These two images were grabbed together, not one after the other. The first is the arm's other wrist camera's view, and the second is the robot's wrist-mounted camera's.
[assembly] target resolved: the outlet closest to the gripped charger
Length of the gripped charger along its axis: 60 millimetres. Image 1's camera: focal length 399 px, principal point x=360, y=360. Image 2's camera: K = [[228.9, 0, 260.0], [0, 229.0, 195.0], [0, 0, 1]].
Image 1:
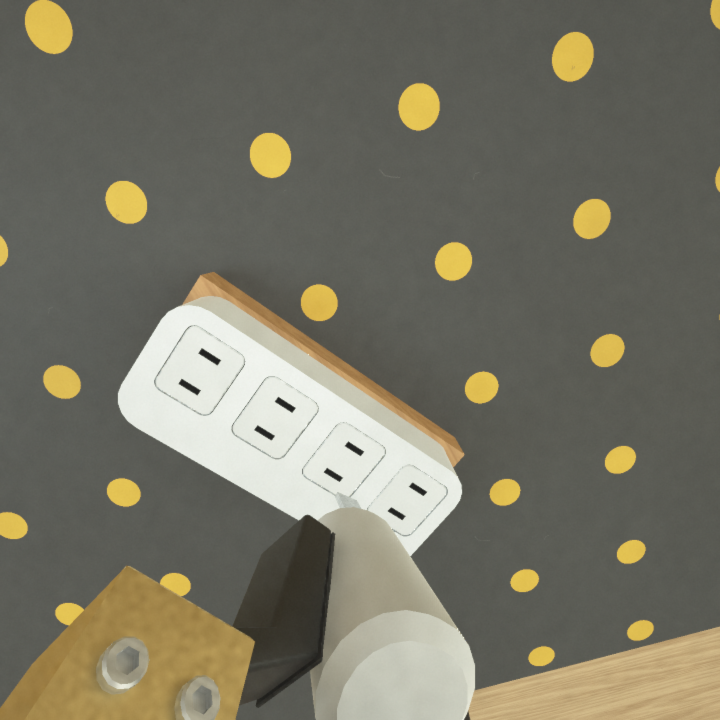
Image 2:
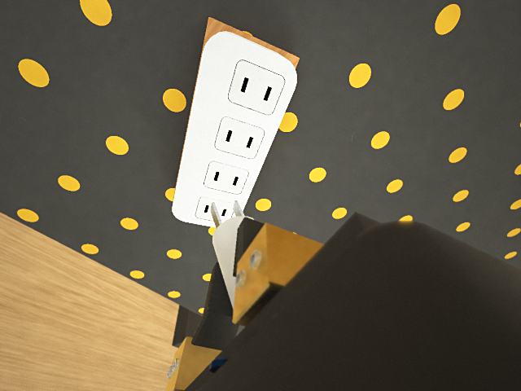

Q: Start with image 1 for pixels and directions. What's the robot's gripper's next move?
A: Swing the gripped charger's tail end 10° left and 15° farther from the camera, pivoting on its tip. Turn it 7° clockwise, as seen from its tail end. Shift the gripped charger 2.5 mm right. Then push it straight in.

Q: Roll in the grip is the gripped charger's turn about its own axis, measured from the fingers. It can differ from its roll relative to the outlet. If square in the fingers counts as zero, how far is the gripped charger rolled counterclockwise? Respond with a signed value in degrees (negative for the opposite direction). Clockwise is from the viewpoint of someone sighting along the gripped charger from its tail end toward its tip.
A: 13
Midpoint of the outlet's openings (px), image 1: x=343, y=462
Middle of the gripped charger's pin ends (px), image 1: x=335, y=518
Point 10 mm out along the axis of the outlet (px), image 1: x=344, y=478
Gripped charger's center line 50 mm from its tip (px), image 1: x=384, y=651
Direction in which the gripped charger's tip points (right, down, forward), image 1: [-0.21, -0.03, 0.98]
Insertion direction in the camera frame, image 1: [-0.04, -0.29, 0.96]
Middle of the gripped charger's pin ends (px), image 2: x=223, y=205
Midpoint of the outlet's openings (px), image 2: x=226, y=178
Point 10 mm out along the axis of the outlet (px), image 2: x=225, y=187
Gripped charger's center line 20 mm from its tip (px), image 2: x=234, y=232
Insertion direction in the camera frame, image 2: [-0.10, -0.60, 0.79]
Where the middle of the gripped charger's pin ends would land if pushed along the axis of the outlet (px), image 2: x=225, y=175
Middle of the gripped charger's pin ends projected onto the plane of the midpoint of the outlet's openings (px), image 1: x=336, y=461

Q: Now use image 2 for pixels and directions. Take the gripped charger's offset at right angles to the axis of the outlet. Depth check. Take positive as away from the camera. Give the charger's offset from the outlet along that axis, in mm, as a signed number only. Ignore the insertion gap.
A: -2.4

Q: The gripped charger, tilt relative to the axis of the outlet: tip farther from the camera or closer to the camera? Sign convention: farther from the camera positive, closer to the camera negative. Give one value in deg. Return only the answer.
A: -4

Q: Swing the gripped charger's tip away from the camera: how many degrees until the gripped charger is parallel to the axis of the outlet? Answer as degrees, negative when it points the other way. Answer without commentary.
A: 4

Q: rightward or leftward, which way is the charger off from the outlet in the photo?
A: leftward

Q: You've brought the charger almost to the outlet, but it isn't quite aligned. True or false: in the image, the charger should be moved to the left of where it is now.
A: False
